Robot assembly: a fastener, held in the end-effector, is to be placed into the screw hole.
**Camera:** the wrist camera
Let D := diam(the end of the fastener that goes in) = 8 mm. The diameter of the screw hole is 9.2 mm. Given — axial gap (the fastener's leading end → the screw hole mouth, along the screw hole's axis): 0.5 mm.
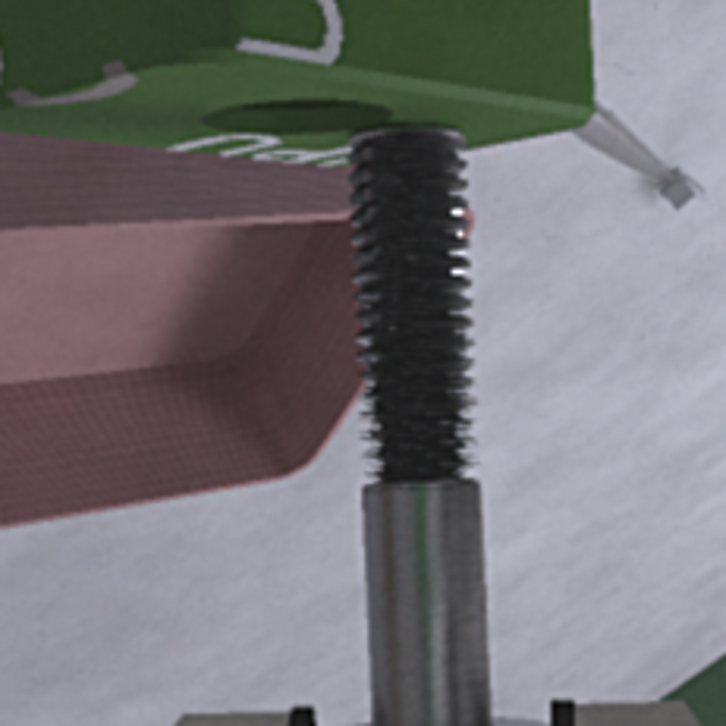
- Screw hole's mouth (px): [297, 118]
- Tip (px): [406, 135]
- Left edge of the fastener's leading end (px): [346, 137]
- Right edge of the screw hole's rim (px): [372, 114]
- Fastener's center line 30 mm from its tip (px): [426, 599]
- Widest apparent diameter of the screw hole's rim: 149 px
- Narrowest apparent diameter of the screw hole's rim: 27 px
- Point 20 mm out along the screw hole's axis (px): [316, 442]
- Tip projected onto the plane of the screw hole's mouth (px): [405, 127]
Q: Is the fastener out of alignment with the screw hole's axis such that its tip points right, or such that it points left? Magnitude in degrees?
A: Right, 1 deg
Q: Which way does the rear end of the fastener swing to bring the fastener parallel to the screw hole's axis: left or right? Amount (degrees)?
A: Right, 1 deg
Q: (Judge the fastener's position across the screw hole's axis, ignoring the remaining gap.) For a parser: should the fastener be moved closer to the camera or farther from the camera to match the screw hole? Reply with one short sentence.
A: It should be moved closer to the camera.
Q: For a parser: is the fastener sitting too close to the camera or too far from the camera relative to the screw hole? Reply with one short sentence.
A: It is too far from the camera.
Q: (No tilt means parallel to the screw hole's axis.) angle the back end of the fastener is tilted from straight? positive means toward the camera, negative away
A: +3°
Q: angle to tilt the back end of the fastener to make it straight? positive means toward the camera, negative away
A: -3°
